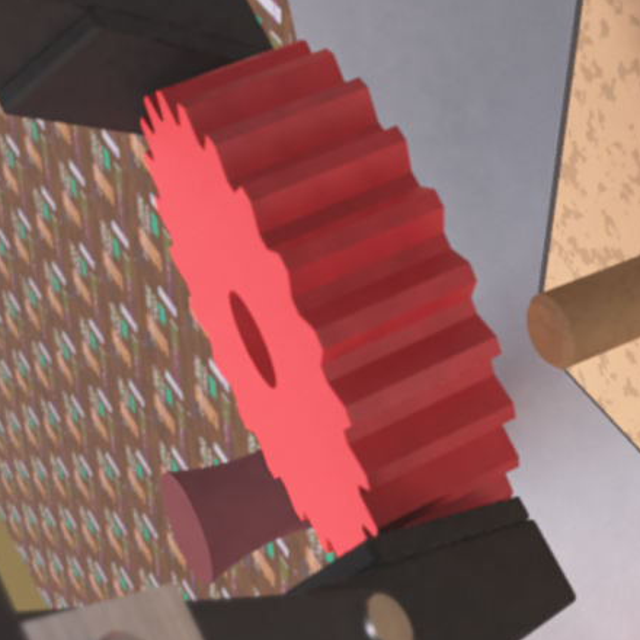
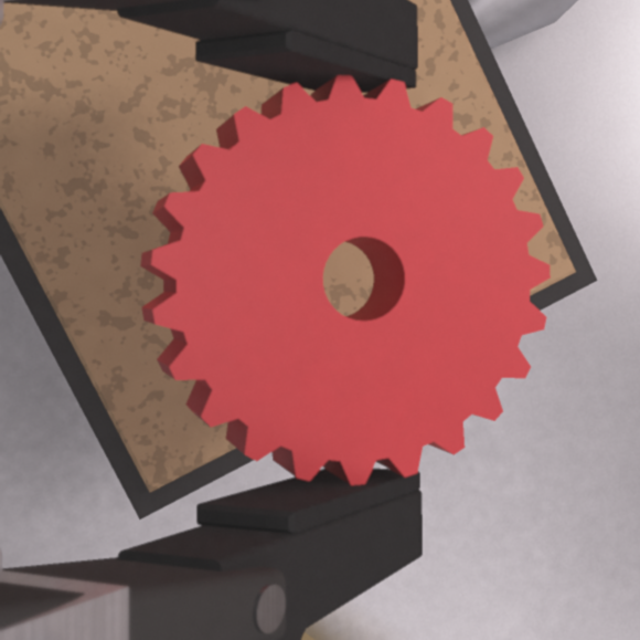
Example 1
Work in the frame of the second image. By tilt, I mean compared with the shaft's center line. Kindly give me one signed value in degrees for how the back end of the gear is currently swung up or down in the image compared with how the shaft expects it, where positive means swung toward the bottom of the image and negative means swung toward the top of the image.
-2°
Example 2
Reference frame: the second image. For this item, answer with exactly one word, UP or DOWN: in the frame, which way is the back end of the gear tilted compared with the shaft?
UP
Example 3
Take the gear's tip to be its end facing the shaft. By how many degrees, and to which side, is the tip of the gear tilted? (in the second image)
8° to the left
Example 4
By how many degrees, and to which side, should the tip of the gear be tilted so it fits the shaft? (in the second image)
8° to the right
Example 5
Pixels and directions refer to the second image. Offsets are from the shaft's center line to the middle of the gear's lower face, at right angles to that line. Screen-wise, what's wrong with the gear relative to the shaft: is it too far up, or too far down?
It's too far down on the screen.
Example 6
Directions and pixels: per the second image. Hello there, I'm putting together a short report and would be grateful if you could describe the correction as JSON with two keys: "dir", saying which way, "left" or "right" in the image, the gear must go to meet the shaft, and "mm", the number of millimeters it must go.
{"dir": "left", "mm": 3.0}
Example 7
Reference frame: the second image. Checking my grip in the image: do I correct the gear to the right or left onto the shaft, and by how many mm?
Left, 3.0 mm
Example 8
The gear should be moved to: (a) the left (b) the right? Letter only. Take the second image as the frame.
a
